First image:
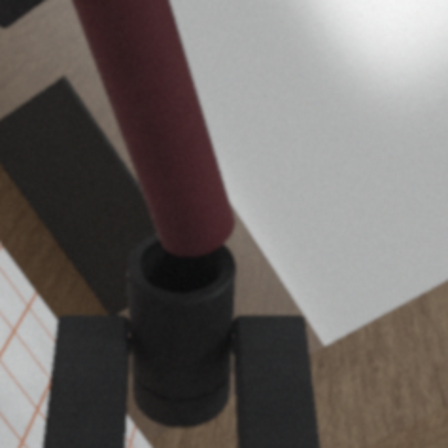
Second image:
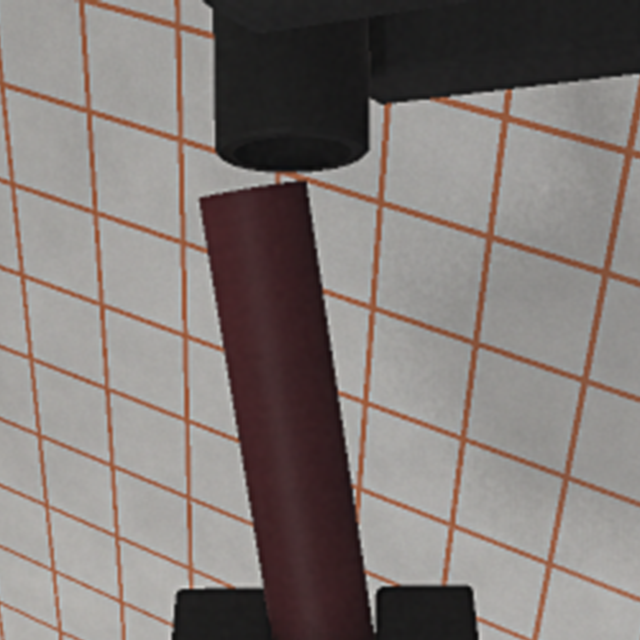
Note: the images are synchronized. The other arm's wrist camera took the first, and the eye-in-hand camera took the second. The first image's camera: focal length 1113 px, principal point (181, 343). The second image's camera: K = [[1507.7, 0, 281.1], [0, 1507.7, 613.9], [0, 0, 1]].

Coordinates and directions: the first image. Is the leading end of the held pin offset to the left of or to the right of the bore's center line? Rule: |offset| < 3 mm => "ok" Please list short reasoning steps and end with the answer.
Tip at (197, 228), bore at (181, 263)
Gap along the axis ≈ 3.3 mm
Pushed straight in, it lands at (197, 247)
Its miss has a component of 15.6 px to the right
Scale that way ≈ 7.4 px/mm
Offset = 15.6 / 7.4 = 2.1 mm
Answer: ok
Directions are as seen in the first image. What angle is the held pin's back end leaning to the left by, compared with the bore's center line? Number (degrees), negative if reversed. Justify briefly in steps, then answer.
Tip at (197, 228)
30 mm back along its center line: (133, 39)
If it were straight, that would be at (200, 28)
The difference has a component of 66.1 px to the left
At about 8.74 px/mm, that's 66.1 / 8.74 = 7.6 mm
Its back end leans asin(7.6 / 30) = 15° that way, so its tip points to the right
Answer: 15
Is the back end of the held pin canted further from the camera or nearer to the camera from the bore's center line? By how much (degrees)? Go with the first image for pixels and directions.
1° nearer
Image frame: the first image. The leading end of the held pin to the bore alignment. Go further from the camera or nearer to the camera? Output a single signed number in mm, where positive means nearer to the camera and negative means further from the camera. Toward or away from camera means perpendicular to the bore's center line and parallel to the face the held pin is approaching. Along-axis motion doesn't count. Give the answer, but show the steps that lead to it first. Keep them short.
The first image: tip at (197, 228), bore at (181, 263)
The second image: tip at (252, 189), bore at (292, 153)
Let g be the gap along the axis, d the offset away from the first image's camera, and s the offset to the right in the first image
s ≈ 2.1 mm
In the first image it looks 4.6 mm out along the axis: 0.73 g + 0.68 d - 0.01 s = 4.6
In the second image it looks -3.9 mm across the axis (right is positive): -0.87 d - 0.49 s = -3.9
Solving: g = 3.3 mm, d = 3.3 mm
Answer: 3.3
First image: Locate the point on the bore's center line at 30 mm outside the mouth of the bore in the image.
(181, 70)
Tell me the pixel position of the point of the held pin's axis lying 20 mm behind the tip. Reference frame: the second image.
(285, 399)
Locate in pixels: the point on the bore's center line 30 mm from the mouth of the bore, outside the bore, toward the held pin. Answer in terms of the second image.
(296, 471)
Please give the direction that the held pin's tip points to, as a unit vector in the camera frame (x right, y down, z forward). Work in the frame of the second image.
[-0.16, -0.96, -0.24]
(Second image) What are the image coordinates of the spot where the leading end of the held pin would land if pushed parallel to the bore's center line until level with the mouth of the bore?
(251, 153)
